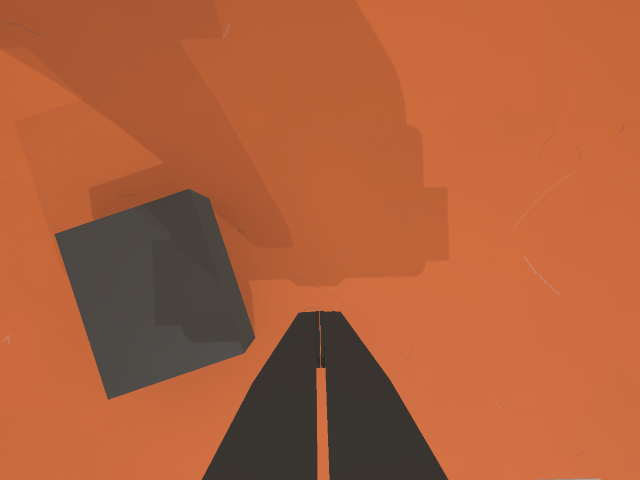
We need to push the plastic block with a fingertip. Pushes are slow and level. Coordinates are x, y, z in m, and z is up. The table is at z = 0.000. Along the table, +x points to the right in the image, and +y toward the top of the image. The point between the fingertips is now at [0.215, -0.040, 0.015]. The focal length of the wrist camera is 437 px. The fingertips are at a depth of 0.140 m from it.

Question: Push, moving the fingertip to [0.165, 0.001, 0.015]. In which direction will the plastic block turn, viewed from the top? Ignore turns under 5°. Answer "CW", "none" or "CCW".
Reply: CCW
